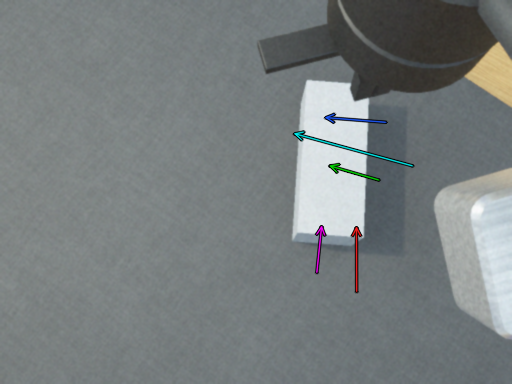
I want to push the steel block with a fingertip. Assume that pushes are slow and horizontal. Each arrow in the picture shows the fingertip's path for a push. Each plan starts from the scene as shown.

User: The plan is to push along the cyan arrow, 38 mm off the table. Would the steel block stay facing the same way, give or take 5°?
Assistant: No

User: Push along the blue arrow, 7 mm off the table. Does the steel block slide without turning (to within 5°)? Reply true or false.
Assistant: false

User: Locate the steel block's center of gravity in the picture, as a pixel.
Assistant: [329, 165]
